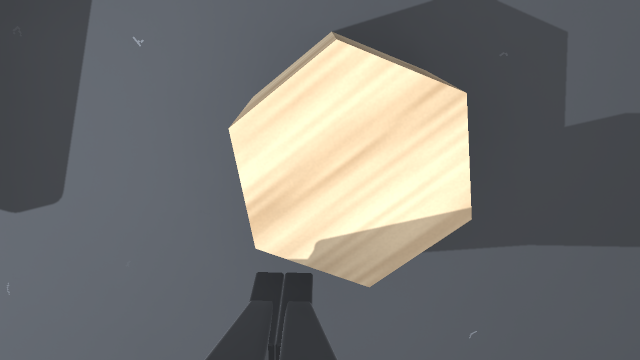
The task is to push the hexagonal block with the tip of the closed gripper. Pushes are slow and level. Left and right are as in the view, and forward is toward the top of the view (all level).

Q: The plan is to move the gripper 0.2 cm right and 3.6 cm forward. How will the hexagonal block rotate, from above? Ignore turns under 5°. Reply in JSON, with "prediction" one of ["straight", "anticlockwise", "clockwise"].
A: {"prediction": "clockwise"}

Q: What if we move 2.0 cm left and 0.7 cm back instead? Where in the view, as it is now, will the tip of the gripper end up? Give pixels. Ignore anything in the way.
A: (225, 298)

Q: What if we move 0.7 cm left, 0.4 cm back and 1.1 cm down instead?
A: (267, 274)
